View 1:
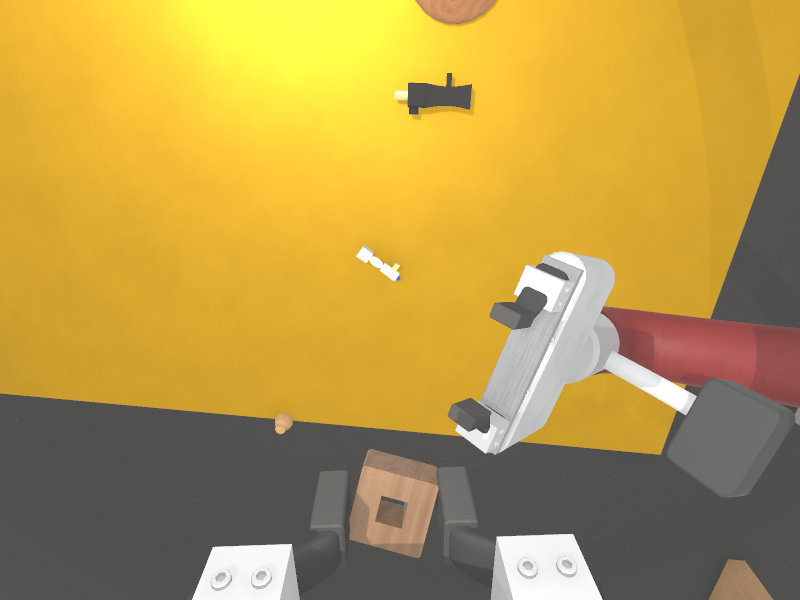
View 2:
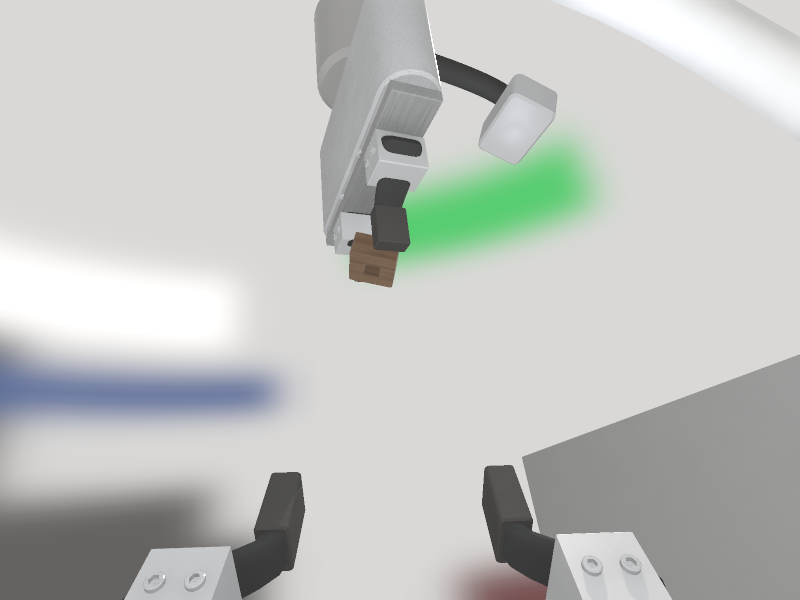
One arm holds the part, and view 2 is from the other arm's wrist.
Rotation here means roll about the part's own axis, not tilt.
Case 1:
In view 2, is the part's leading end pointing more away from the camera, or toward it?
Toward

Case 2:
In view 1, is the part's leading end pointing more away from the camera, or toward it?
Away

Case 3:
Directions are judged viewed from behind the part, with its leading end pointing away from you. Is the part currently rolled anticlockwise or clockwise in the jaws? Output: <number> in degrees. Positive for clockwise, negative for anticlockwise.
+15

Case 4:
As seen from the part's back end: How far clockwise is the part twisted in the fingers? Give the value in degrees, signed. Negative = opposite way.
+15
